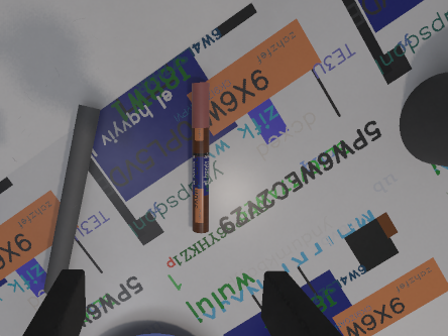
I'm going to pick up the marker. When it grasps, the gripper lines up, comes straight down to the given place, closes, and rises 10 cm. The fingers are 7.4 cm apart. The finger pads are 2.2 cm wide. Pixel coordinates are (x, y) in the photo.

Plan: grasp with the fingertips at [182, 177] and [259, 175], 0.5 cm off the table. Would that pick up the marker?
Yes.
